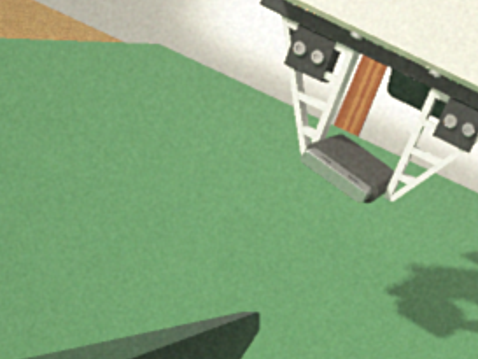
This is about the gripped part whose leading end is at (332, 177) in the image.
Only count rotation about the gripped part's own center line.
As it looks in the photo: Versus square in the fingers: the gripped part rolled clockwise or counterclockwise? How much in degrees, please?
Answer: 9° clockwise
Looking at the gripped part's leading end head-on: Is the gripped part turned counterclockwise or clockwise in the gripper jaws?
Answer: Clockwise
